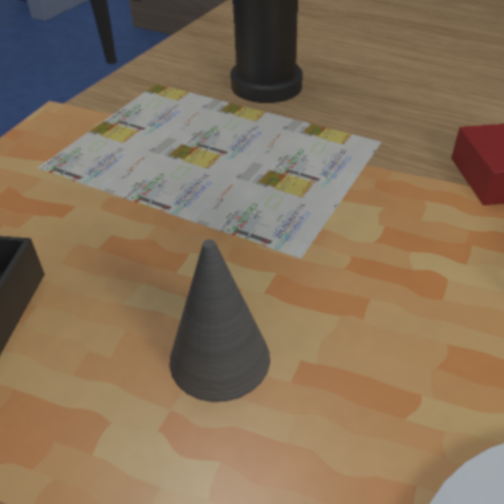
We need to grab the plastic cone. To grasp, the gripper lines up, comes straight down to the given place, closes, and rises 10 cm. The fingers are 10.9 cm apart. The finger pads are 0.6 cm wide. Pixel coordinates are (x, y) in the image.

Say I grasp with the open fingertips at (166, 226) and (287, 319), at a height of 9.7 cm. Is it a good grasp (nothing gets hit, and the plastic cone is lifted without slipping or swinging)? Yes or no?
Yes
